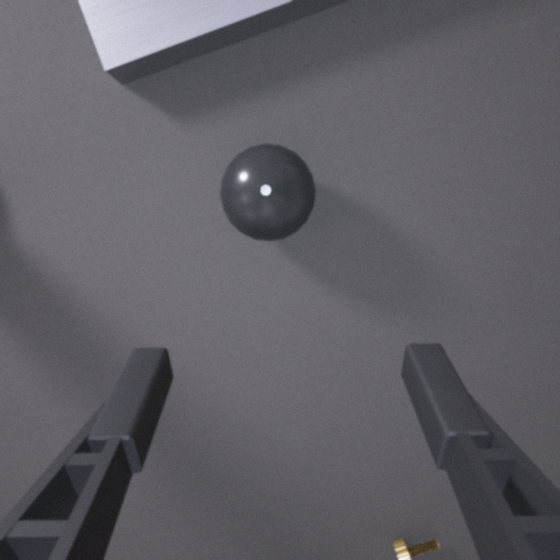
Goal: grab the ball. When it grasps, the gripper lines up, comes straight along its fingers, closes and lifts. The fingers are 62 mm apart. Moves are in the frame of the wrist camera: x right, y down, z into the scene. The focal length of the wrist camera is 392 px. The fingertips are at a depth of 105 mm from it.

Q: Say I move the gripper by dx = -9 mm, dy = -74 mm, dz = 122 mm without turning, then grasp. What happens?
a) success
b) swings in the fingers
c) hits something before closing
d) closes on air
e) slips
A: a

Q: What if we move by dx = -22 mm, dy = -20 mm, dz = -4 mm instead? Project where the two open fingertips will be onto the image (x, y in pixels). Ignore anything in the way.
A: (83, 288) and (322, 284)

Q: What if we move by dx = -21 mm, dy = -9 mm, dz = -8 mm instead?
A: (79, 332) and (329, 328)

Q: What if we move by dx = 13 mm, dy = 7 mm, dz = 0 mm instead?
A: (220, 391) and (451, 388)

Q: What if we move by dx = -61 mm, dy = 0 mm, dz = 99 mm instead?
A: (107, 323) and (226, 321)
